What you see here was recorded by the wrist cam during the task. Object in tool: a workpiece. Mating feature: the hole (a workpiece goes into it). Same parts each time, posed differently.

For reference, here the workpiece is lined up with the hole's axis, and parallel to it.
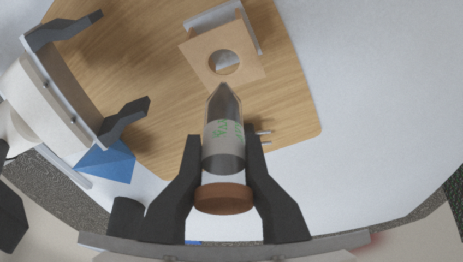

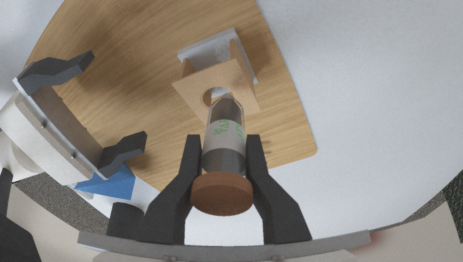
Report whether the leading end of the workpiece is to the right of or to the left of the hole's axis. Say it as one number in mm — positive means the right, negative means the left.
6.0
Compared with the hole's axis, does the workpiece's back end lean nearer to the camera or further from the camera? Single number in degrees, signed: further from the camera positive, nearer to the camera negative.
-11

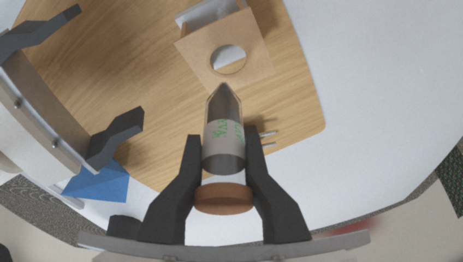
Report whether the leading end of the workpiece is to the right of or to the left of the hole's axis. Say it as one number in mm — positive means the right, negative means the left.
-5.8
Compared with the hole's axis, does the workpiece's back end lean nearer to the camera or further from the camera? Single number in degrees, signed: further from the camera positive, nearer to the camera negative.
-1

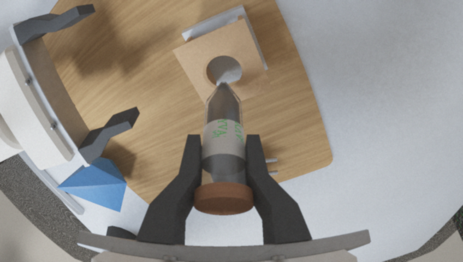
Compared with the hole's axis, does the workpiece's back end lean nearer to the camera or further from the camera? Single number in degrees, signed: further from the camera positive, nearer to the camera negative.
10
